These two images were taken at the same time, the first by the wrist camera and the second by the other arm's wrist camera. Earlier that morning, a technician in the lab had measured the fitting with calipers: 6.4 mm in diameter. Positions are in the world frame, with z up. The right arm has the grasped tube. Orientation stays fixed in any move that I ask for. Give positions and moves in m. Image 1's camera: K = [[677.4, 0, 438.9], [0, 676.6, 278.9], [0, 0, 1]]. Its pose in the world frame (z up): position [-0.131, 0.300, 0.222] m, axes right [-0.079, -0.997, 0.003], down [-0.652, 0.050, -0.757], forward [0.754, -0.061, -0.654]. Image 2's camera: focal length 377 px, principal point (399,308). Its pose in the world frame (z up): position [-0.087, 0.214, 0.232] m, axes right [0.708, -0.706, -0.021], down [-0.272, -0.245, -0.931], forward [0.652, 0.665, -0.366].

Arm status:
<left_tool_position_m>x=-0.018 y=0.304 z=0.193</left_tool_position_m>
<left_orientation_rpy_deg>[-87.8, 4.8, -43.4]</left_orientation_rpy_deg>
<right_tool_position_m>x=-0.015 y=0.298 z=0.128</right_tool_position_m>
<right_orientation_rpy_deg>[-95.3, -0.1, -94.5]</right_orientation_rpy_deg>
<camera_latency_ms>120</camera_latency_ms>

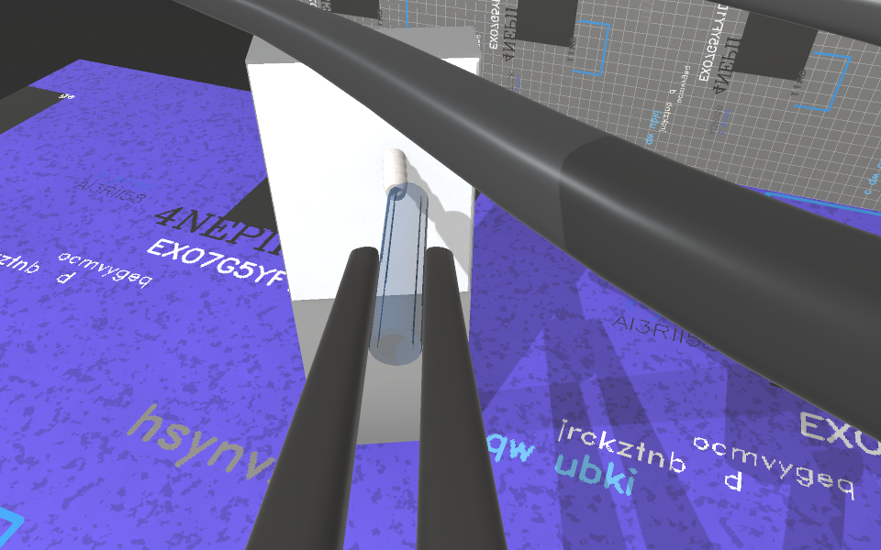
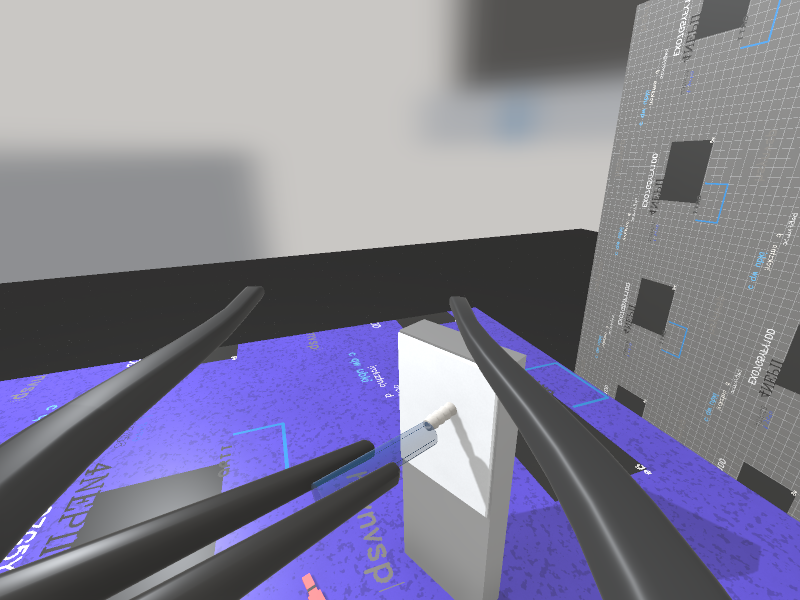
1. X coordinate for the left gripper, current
-0.018 m

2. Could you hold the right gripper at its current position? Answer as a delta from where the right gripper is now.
x=0.000 y=0.000 z=0.000

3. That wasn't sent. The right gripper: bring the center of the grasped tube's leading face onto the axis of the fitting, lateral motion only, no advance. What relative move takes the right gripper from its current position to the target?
x=0.000 y=0.003 z=0.001
